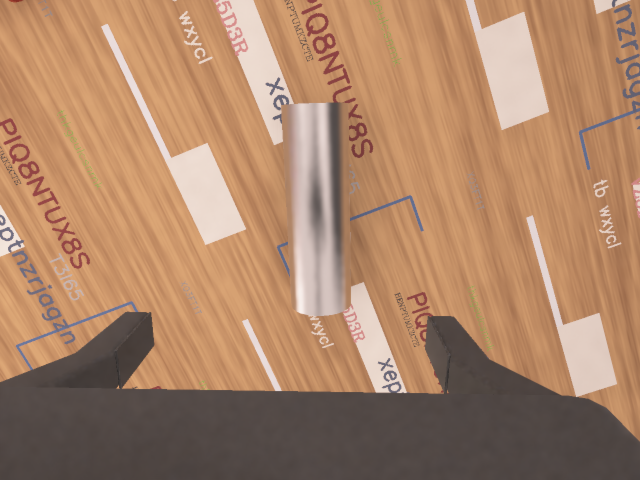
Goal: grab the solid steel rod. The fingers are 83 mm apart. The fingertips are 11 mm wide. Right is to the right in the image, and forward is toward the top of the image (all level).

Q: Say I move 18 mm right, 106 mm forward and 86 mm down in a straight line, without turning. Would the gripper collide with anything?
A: No.
